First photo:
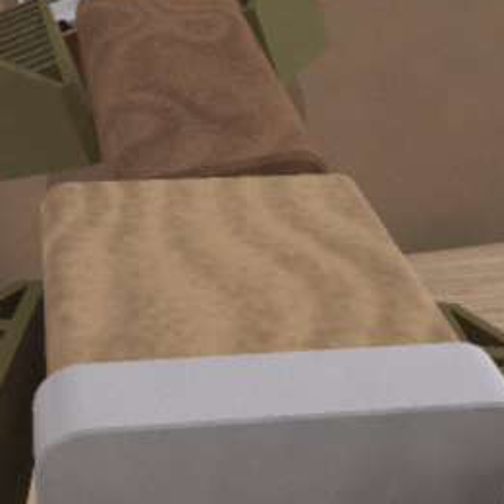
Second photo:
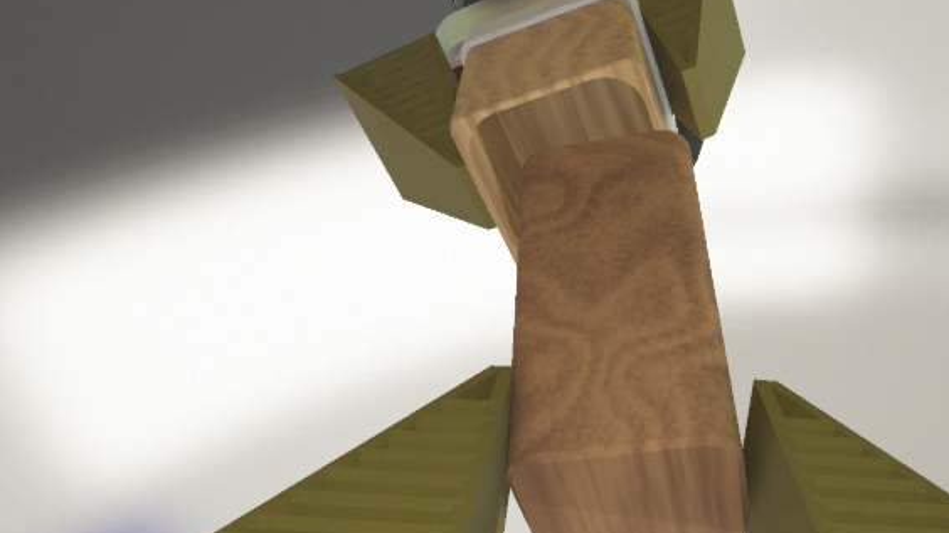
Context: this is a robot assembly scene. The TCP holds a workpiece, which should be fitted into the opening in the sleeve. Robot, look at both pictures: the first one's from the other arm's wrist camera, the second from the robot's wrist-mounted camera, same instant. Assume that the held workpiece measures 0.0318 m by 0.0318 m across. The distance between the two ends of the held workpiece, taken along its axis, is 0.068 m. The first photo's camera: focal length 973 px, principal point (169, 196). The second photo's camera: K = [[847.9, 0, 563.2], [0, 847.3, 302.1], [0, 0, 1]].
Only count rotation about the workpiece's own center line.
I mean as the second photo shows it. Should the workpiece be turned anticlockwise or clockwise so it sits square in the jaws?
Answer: Clockwise
